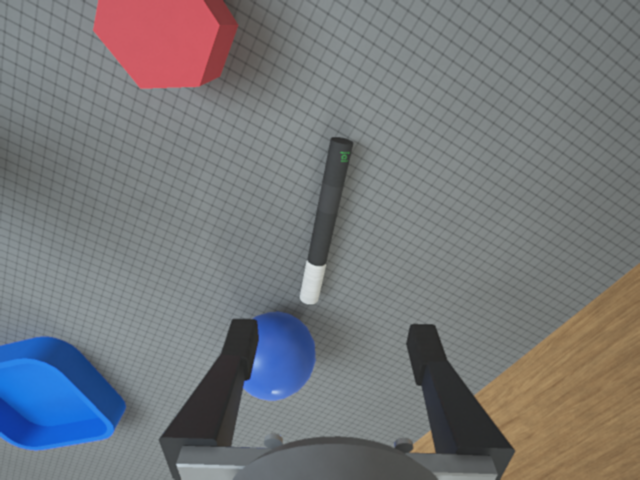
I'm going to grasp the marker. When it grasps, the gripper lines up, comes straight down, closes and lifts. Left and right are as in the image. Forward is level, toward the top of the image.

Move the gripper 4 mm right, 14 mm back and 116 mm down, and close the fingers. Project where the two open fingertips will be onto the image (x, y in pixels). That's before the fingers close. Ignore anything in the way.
(292, 228) and (380, 230)

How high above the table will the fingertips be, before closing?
21 mm

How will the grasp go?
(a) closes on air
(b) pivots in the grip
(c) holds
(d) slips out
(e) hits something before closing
a

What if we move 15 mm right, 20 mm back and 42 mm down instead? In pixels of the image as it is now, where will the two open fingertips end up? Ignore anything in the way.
(300, 302) and (415, 305)

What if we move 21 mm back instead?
(262, 363) and (401, 367)
